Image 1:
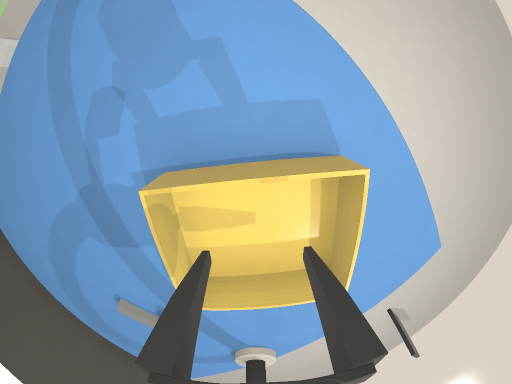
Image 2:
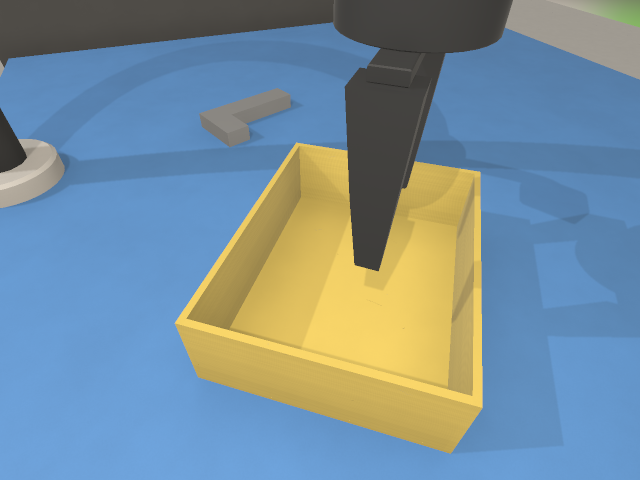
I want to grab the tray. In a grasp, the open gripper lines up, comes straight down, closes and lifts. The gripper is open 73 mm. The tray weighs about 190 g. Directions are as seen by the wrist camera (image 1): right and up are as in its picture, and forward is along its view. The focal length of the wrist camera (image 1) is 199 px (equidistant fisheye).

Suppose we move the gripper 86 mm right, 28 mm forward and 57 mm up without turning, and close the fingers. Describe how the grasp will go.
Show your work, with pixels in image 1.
Open fingertips: (311, 184) and (376, 182)
Their height above the table: 20 mm
Way in: clear.
The fingers overlap it by 35 mm from their tips.
Width at the pads: 4 mm
Once gripped, the pads press on it head-on.
Weight: about 190 g
Center of mass: (259, 236), 102 mm horizontally from the middle of where it's gripped
The pads can hold that.
Answer: It's held firmly, and lifts cleanly.

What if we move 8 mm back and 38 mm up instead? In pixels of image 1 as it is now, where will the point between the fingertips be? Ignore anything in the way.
(257, 207)

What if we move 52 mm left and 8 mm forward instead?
(194, 250)

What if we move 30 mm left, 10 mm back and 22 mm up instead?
(215, 229)

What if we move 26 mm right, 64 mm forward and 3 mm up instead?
(280, 233)

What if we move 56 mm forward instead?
(256, 238)

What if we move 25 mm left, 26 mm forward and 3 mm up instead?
(228, 242)

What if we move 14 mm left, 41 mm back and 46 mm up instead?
(232, 197)
